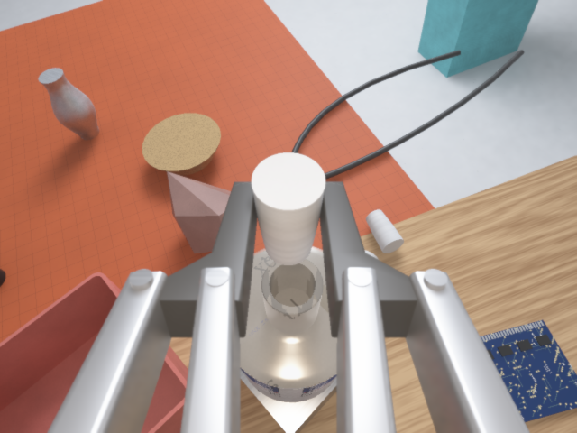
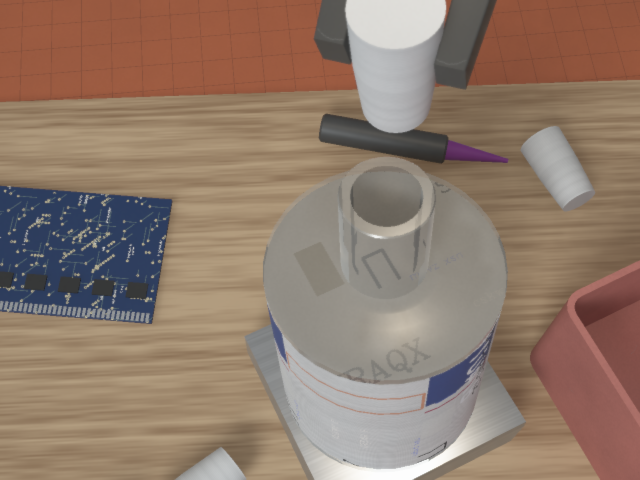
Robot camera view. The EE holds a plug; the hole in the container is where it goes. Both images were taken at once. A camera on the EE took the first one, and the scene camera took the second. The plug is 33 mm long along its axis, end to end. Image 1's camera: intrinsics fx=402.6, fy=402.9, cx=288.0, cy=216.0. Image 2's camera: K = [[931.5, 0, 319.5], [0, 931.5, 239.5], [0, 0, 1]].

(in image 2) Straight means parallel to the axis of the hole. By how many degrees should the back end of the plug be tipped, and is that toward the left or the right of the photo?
1.6°, toward the right.
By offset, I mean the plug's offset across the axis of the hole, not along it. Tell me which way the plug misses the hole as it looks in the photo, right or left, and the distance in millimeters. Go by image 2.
Right, 1.4 millimeters
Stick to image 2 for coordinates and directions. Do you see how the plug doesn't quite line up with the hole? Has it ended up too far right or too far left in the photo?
It's ended up too far right.
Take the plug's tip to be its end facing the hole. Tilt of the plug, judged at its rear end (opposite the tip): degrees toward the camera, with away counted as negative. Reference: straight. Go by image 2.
5.6°
